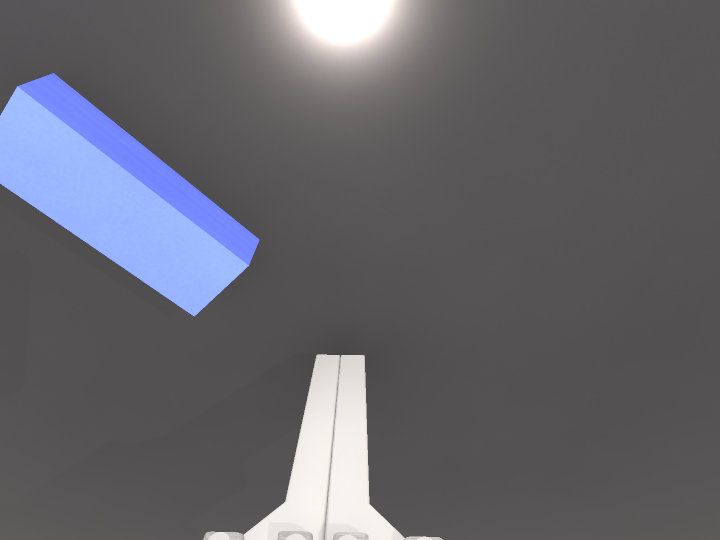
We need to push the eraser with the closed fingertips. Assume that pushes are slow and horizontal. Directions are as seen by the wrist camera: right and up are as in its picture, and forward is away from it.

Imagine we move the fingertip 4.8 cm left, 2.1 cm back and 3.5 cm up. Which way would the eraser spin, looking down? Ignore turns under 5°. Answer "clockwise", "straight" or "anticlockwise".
clockwise
